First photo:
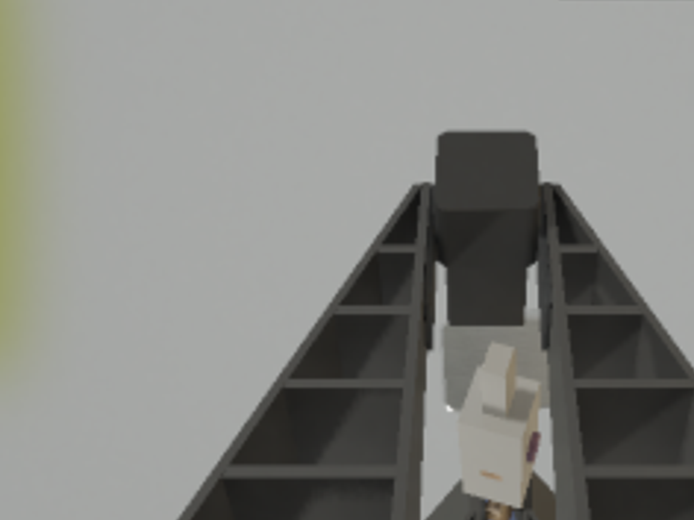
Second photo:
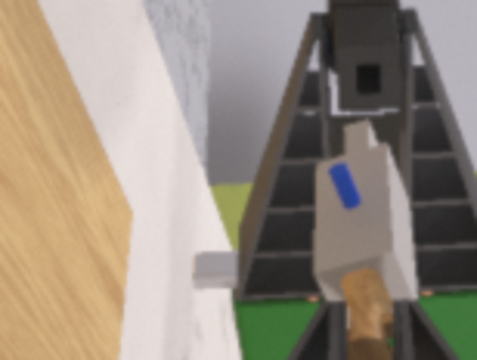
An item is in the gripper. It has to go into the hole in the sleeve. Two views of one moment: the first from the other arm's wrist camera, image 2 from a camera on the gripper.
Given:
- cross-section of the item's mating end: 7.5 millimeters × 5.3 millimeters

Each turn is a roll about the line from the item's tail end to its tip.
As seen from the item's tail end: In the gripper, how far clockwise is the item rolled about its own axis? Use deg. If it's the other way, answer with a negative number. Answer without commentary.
-18
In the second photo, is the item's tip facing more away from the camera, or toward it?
Away
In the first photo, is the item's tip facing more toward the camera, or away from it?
Toward
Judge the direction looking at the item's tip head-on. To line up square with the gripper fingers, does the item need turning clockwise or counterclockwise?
Counterclockwise
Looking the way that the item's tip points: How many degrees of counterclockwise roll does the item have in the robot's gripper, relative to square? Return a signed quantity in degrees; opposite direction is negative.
18
